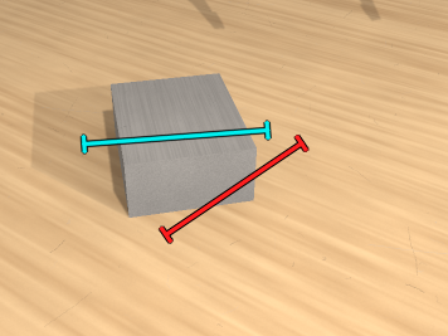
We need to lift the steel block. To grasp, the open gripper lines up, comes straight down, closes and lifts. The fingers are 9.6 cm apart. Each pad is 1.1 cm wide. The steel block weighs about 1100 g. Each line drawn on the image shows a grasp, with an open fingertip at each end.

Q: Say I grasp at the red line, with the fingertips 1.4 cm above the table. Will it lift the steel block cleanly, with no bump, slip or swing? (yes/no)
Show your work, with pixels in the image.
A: Open fingertips: (166, 234) and (301, 143)
Way in: clear.
The fingers overlap it by 1.8 cm from their tips.
They meet a corner or a slope.
That's too steep for friction to hold.
Answer: no
